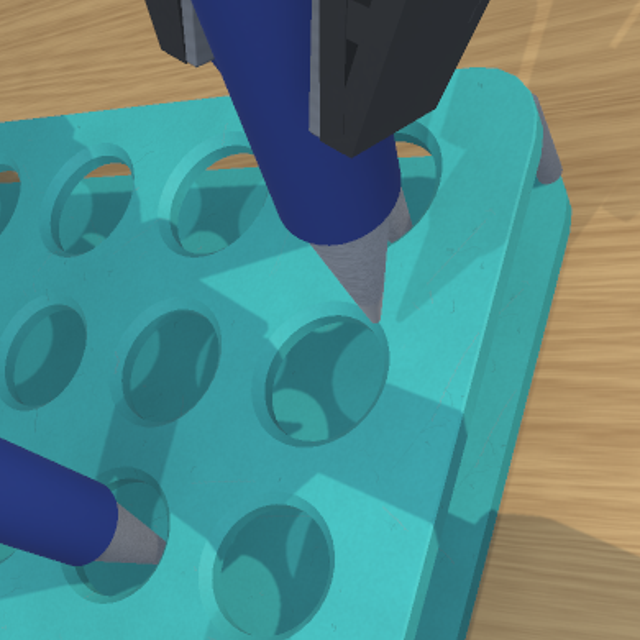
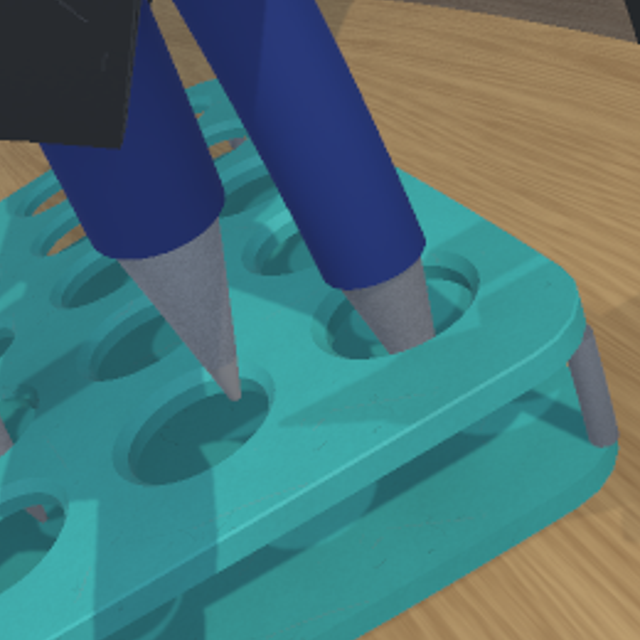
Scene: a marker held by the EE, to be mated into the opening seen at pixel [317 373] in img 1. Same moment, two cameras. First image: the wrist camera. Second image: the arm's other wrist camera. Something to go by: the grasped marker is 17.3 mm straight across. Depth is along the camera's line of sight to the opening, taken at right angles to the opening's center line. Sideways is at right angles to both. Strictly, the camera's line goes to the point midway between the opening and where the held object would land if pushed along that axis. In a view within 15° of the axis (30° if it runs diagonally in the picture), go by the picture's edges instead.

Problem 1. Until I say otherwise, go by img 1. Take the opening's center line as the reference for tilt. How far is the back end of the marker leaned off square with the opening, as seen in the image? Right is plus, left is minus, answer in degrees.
12°
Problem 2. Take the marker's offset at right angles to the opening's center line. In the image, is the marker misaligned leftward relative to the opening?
No
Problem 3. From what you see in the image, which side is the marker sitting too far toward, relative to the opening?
The right
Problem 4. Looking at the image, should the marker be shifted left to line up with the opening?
Yes
